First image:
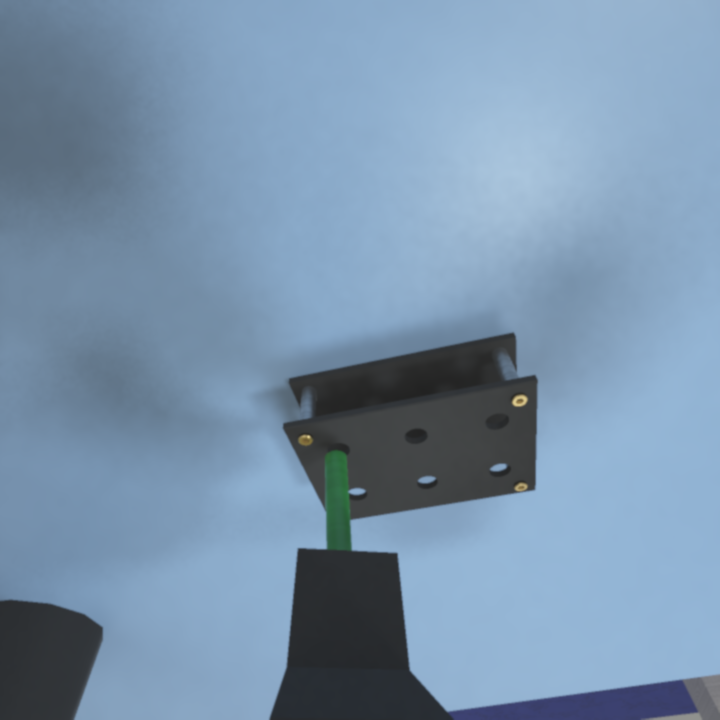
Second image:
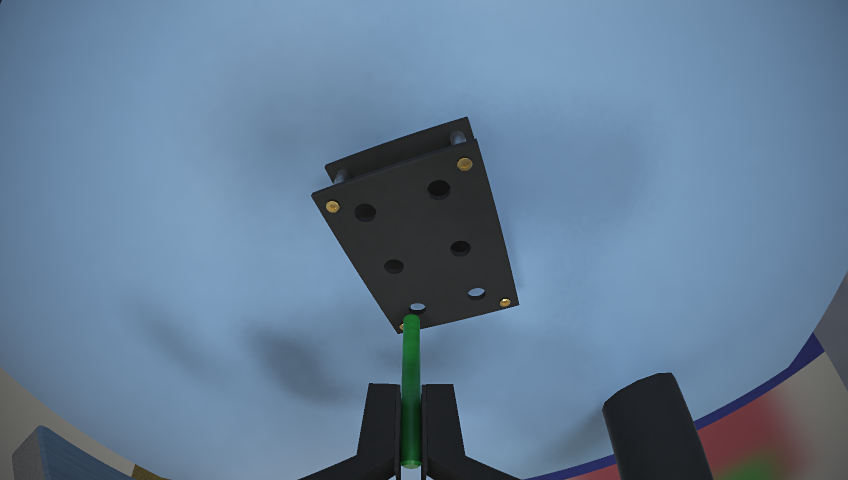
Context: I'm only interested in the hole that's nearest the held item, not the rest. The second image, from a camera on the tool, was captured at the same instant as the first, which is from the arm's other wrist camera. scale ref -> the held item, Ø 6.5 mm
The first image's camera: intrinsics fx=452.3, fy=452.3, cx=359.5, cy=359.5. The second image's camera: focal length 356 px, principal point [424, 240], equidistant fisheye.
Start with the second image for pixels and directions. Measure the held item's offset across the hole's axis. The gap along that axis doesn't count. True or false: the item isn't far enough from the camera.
False

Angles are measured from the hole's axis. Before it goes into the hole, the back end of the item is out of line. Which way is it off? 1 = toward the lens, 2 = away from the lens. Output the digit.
1

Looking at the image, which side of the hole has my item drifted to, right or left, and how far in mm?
Left, 2.3 mm

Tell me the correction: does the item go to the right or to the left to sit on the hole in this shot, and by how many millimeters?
To the right, 2.3 millimeters

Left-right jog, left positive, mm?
-2.3 mm
